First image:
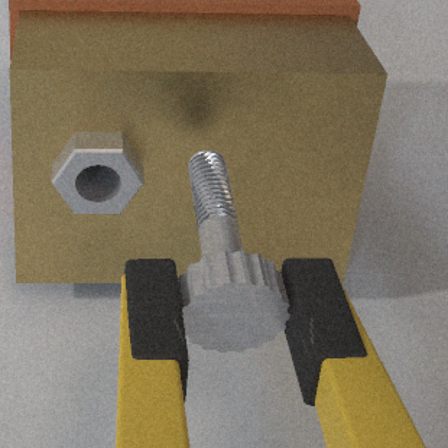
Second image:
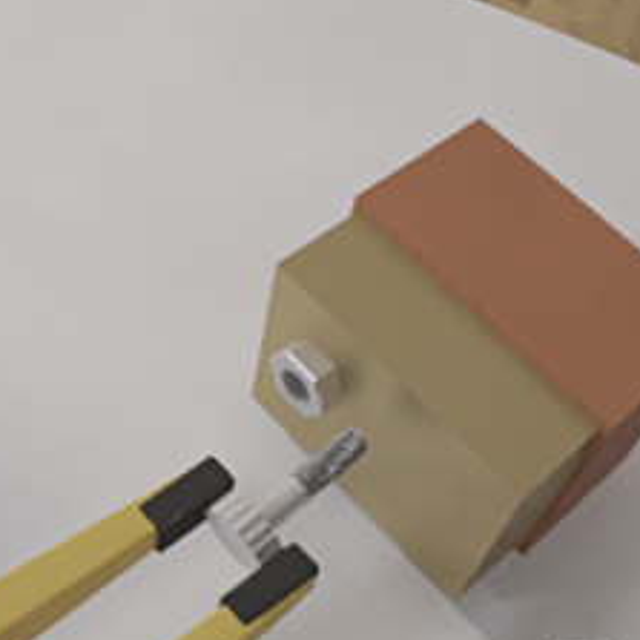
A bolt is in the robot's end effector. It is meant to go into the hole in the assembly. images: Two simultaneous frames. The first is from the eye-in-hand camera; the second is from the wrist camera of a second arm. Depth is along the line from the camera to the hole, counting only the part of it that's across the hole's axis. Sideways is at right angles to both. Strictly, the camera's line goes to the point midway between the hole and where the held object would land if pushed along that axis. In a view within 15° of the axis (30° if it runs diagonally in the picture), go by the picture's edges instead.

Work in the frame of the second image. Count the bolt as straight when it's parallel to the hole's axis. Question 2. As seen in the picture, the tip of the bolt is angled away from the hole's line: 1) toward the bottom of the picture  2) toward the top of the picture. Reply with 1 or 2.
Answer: 2
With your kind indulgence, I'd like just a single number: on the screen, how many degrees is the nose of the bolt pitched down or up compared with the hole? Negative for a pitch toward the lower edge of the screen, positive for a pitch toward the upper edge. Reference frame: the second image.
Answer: +2.4°
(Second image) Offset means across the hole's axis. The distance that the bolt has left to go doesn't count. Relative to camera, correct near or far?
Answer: Far
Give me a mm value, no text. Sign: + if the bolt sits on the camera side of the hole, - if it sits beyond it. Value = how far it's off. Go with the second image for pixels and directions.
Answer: 10.5
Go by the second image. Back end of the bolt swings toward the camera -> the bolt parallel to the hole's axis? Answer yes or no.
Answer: yes
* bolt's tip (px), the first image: x=206, y=163
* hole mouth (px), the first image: x=98, y=183
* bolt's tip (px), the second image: x=358, y=439
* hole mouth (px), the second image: x=295, y=386
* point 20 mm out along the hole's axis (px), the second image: x=212, y=445
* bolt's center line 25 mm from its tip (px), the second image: x=251, y=528
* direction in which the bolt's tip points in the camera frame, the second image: [0.76, -0.57, 0.30]
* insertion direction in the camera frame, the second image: [0.77, -0.50, 0.40]
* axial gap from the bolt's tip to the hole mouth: 1.4 mm
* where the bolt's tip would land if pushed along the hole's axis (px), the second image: x=364, y=435
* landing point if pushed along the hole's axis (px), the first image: x=205, y=157
